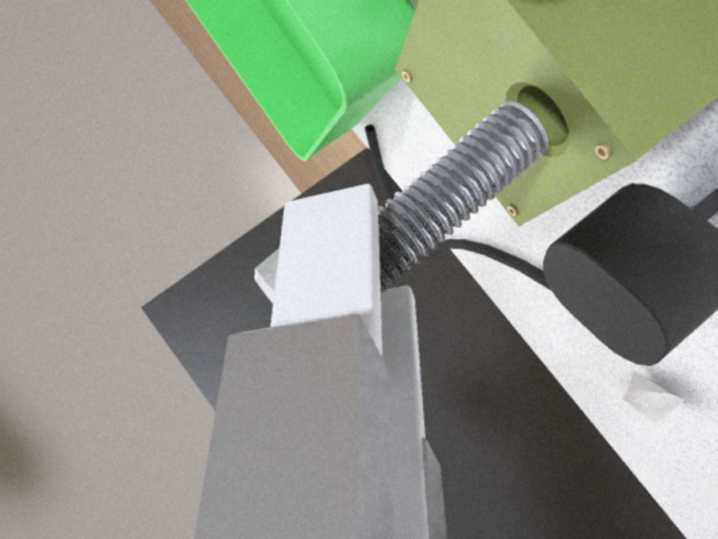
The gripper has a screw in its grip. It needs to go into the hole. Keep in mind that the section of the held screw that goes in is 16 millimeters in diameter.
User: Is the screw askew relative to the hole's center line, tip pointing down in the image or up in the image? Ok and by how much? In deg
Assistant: 3.7° up
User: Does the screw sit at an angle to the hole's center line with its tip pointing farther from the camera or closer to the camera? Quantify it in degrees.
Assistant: 4.0° closer
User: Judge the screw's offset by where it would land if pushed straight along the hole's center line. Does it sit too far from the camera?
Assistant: No.
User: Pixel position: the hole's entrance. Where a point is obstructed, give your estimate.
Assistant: (535, 120)
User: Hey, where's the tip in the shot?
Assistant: (525, 127)
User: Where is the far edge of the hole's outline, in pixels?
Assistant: (521, 131)
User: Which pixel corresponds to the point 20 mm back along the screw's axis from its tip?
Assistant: (462, 181)
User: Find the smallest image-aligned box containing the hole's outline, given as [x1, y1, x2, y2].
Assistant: [511, 90, 562, 150]
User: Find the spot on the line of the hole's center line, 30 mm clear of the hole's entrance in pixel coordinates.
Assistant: (441, 191)
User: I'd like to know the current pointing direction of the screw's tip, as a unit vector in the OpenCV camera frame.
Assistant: [0.76, -0.65, 0.10]
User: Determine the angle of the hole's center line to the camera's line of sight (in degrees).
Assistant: 58.0
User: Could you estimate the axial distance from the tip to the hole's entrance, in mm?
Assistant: 5.2
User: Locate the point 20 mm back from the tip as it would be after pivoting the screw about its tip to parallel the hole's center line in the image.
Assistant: (460, 175)
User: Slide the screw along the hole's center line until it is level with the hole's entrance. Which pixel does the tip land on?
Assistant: (541, 115)
